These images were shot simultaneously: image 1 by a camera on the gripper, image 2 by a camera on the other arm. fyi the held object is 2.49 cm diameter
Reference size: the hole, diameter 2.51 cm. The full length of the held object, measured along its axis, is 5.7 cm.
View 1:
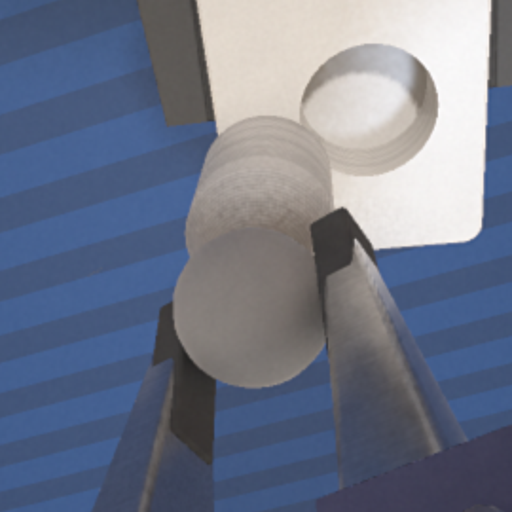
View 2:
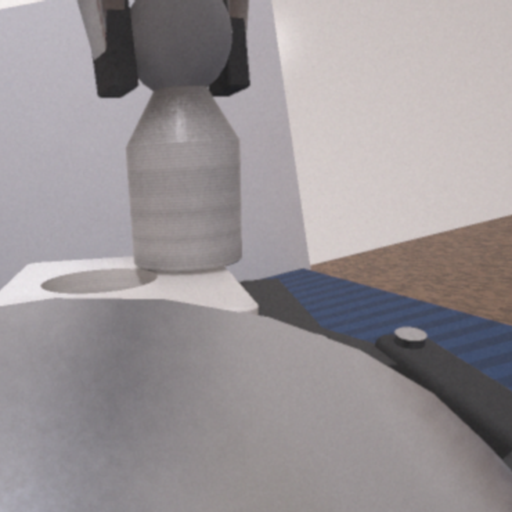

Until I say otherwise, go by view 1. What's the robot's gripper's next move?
Move the held object 19 mm to the right and 11 mm nearer to the camera. Then push it straight in.
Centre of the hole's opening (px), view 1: (368, 113)
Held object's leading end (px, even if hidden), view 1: (266, 176)
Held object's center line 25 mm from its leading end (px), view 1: (260, 236)
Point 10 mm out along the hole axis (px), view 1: (372, 132)
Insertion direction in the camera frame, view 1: [0.11, -0.52, 0.84]
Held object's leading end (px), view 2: (187, 261)
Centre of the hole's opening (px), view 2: (99, 280)
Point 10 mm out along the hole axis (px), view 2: (95, 233)
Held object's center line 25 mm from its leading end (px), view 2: (182, 147)
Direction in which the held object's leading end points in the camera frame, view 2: [0.06, 0.95, 0.29]
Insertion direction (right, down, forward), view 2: [0.06, 0.95, 0.29]
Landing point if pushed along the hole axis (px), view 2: (187, 265)
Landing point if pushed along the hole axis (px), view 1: (266, 174)
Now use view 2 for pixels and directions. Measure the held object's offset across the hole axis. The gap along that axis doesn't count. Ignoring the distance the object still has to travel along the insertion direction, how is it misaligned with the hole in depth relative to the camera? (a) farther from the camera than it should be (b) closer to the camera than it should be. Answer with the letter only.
a
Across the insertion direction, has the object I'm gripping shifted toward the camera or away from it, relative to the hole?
It has shifted away from the camera.
